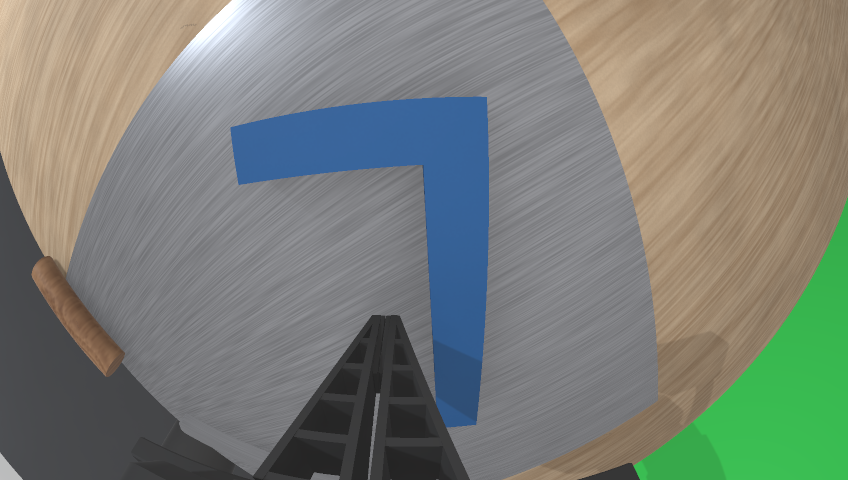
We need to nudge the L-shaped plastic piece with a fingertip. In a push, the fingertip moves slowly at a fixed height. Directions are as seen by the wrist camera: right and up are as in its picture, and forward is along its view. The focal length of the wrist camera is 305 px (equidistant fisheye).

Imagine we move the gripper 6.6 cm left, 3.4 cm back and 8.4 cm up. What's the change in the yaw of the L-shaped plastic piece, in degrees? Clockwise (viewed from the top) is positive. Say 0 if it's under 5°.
11
